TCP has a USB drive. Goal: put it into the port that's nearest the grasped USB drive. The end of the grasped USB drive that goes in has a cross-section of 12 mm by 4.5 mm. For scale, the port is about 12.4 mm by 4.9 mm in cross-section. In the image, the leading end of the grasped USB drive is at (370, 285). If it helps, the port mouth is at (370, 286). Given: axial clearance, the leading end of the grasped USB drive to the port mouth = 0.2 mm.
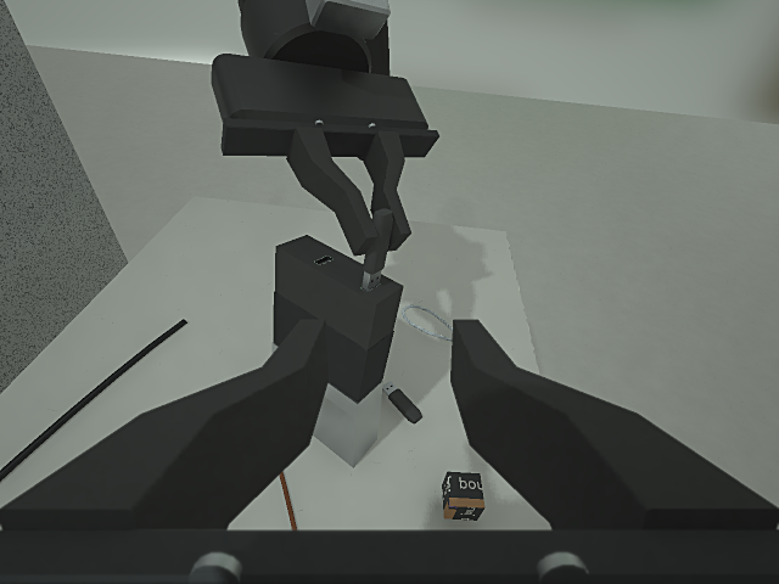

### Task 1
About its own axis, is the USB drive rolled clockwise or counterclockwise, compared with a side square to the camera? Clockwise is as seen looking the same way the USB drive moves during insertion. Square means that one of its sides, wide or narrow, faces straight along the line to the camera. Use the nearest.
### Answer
clockwise

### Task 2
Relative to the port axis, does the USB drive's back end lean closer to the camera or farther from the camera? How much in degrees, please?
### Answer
farther, 0.1 deg

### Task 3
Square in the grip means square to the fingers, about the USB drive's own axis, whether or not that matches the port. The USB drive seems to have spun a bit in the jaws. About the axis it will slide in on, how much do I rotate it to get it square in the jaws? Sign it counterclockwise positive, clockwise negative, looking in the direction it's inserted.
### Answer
-23.2°

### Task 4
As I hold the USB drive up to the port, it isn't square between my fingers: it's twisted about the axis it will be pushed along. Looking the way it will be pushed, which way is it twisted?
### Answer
Counterclockwise
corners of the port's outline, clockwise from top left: (360, 288), (373, 280), (379, 284), (367, 291)
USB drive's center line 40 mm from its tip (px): (381, 224)
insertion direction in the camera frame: [-0.17, 0.82, 0.55]
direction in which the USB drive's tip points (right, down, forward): [-0.17, 0.82, 0.55]
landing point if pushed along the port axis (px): (370, 286)
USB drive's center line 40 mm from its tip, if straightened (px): (381, 225)
